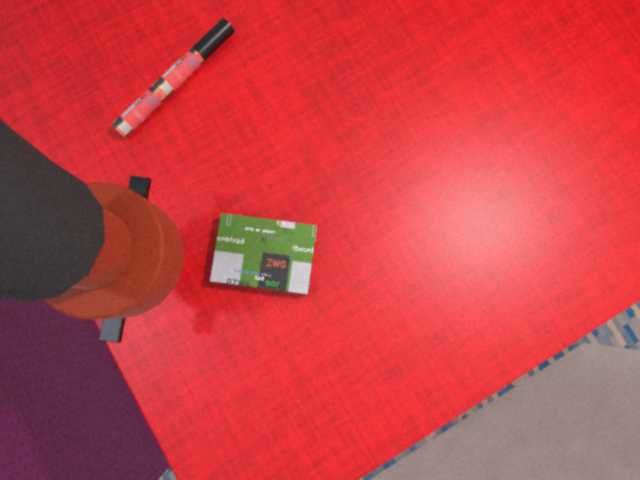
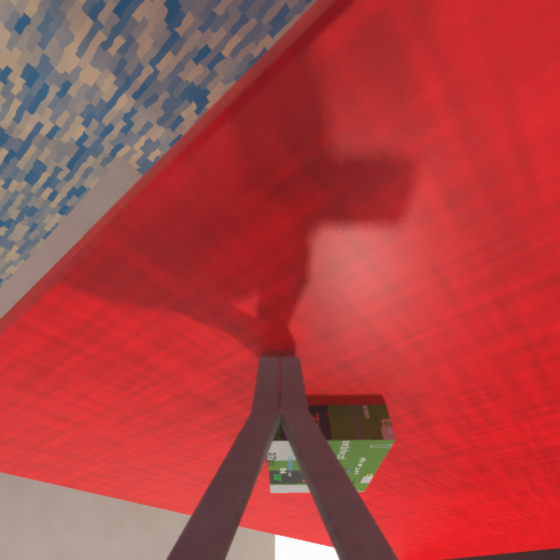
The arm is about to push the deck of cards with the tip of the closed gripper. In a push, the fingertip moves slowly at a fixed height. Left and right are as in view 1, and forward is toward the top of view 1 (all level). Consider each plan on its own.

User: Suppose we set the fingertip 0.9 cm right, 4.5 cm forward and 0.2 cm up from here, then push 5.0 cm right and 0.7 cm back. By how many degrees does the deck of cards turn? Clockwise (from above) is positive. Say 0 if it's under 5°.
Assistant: 6

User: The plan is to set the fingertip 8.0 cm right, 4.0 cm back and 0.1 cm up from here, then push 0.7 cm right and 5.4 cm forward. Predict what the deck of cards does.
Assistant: It slides along with almost no turn.

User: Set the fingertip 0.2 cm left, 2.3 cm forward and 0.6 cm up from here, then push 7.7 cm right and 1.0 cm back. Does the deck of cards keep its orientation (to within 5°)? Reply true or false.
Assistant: true

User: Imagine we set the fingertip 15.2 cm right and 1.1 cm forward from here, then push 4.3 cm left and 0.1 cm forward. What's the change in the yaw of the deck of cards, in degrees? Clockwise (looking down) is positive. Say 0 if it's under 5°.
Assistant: 0

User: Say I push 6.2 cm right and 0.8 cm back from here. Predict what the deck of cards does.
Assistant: It slides, and turns counterclockwise by about 10° (seen from above).

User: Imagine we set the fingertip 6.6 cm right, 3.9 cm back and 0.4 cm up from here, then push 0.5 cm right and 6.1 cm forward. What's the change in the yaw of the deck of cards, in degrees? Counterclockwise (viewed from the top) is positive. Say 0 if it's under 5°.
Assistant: -37

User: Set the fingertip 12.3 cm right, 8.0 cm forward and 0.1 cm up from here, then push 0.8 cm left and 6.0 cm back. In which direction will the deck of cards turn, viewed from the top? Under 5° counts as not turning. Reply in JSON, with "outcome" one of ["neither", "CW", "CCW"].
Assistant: {"outcome": "CW"}

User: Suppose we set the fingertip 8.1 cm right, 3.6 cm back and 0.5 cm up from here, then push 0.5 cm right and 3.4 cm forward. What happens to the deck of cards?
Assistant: It slides along with almost no turn.

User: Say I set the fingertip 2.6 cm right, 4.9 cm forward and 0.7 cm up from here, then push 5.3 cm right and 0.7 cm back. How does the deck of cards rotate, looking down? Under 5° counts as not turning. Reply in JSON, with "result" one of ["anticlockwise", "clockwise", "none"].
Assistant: {"result": "clockwise"}

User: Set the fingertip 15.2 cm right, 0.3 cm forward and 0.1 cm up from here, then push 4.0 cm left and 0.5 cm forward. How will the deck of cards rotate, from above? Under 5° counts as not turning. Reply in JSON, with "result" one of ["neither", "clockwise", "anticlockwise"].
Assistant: {"result": "neither"}

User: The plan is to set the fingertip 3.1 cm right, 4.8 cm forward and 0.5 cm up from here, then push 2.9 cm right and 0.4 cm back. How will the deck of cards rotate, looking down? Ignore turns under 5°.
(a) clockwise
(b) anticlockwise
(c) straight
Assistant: a

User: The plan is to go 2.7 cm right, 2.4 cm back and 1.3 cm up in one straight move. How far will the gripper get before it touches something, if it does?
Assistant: All the way

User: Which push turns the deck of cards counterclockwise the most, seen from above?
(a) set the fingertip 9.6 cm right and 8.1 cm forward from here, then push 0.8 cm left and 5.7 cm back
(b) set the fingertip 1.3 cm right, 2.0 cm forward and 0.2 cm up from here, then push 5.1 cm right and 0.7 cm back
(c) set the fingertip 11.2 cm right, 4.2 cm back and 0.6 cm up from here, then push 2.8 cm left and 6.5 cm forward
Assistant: (c)
